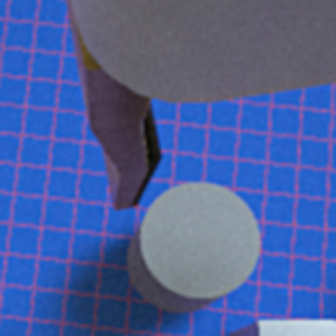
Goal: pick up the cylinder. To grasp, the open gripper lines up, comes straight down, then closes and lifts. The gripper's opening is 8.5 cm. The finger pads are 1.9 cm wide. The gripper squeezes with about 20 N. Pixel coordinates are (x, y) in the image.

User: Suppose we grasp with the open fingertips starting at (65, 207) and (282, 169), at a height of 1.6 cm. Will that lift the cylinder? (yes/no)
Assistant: no
